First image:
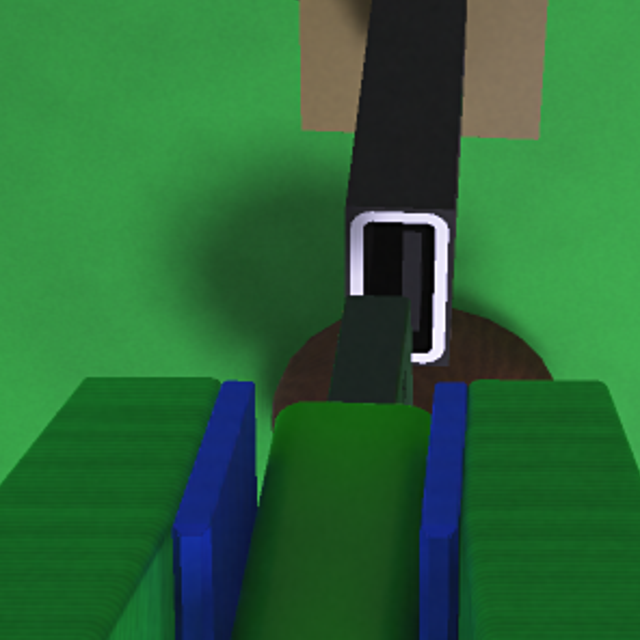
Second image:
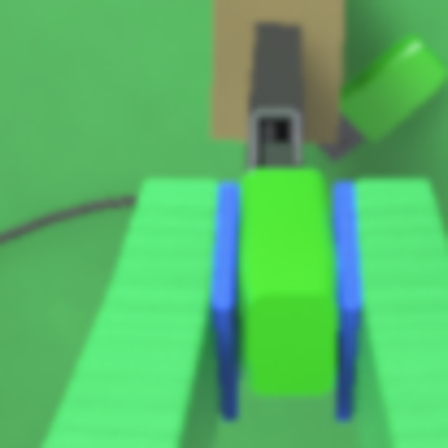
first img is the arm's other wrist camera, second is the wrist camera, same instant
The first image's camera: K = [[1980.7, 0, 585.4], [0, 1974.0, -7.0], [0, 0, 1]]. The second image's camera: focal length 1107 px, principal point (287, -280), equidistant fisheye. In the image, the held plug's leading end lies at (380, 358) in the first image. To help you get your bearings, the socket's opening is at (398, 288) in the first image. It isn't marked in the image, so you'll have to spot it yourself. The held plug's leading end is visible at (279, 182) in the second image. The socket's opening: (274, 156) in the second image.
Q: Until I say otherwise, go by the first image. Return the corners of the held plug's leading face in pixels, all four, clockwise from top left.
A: (345, 292), (411, 294), (413, 421), (351, 418)

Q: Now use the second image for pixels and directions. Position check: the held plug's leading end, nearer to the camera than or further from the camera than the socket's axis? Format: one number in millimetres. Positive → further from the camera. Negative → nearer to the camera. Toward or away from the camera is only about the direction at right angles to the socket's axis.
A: 0

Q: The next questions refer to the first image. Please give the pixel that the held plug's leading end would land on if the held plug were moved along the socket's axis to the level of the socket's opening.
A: (387, 284)

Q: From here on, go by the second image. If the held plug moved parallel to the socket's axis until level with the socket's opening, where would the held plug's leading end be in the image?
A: (280, 158)

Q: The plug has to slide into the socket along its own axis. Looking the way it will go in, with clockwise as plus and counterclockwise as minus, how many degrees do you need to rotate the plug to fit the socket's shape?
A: +2.0°

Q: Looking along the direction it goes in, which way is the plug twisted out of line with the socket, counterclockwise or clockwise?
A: It's twisted 2.0° counterclockwise out of line.

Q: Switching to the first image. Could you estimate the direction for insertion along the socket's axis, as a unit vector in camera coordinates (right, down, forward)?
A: [-0.02, -0.54, 0.84]

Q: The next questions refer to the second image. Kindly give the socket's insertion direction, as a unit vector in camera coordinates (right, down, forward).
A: [0.00, -0.04, 1.00]

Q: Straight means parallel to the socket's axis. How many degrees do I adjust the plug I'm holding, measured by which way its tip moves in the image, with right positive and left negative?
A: 2.1°

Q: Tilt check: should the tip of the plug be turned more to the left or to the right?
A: right

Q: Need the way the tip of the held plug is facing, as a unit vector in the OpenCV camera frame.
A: [-0.04, -0.04, 1.00]

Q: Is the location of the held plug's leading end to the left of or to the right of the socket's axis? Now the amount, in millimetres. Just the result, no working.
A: right, 1 mm

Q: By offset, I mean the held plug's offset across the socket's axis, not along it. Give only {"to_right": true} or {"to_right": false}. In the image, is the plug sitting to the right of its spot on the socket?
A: {"to_right": true}

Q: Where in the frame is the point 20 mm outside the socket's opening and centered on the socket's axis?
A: (272, 221)

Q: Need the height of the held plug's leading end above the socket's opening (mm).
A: 8 mm

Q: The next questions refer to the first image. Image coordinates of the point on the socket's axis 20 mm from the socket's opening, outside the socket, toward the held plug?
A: (380, 492)

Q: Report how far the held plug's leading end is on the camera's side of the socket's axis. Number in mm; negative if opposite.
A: 0
